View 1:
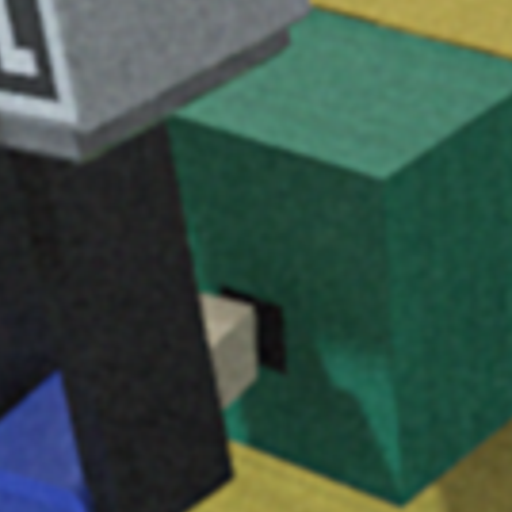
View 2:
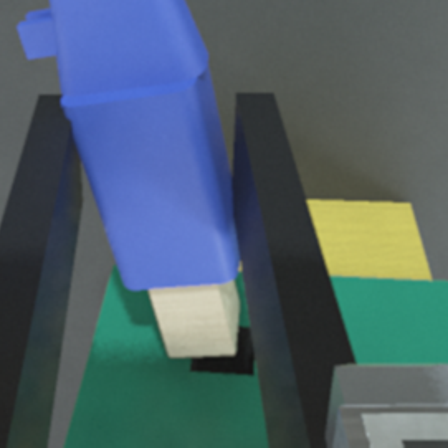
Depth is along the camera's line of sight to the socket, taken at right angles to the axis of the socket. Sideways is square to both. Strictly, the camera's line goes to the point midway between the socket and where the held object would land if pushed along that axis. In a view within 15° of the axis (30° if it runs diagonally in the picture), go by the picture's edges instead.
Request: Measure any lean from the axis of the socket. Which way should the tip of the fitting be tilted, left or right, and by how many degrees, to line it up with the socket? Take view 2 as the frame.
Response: Left, 10 degrees
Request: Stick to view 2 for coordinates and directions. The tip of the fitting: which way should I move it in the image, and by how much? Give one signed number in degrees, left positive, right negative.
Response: 10°
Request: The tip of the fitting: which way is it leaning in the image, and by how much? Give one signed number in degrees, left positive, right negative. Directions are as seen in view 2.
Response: -10°
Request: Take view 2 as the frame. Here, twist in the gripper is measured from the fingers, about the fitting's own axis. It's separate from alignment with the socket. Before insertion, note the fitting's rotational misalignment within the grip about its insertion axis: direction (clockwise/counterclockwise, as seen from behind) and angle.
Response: Clockwise, 10°
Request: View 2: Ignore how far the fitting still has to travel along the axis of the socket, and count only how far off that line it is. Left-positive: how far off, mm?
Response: 2.2 mm
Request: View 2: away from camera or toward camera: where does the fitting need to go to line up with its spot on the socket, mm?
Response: away from camera, 3.9 mm
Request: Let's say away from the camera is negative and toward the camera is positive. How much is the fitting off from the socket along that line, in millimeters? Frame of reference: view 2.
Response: +3.9 mm
